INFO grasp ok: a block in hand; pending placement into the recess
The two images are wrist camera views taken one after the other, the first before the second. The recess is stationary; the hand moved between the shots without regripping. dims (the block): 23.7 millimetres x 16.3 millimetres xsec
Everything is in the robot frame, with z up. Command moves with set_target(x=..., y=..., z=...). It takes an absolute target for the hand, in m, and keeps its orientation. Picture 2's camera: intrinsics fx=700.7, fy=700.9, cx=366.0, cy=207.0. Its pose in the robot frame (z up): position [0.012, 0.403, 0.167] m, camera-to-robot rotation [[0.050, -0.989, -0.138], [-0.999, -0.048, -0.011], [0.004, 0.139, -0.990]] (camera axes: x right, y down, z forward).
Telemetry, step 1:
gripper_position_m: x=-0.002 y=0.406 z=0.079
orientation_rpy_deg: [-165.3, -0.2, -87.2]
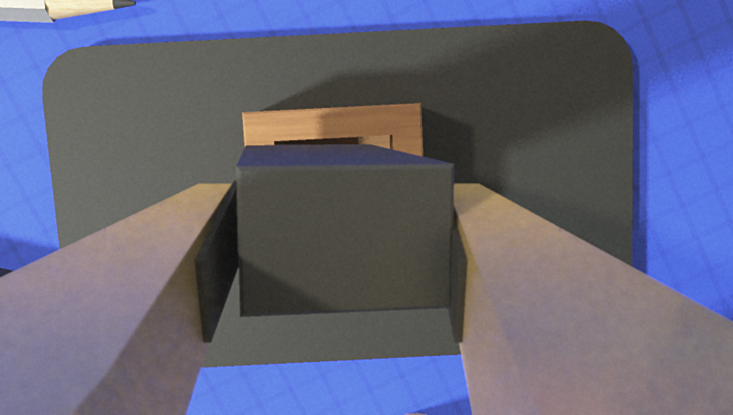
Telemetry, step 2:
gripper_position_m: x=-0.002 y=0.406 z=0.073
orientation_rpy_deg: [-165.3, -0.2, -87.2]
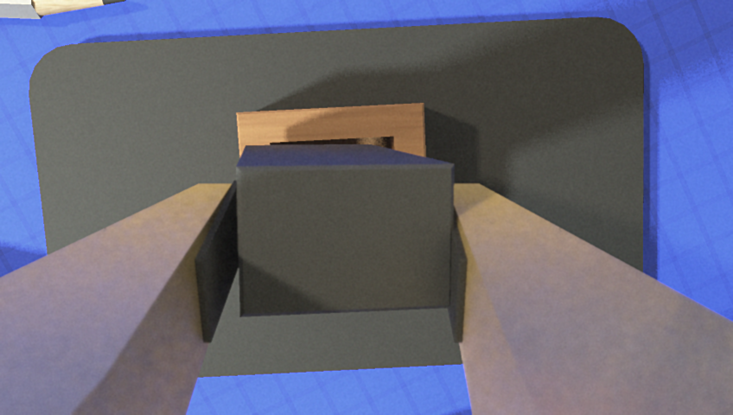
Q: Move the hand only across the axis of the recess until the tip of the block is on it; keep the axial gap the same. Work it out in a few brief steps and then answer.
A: Now at x=-0.002 y=0.406 z=0.073
Move by x=0.001 y=-0.005 z=0.000
x: -0.002 + 0.001 = -0.001
y: 0.406 - 0.005 = 0.401
z: 0.073 + 0.000 = 0.073
=> set_target(x=-0.001, y=0.401, z=0.073)

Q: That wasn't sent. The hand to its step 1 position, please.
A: set_target(x=-0.002, y=0.406, z=0.079)
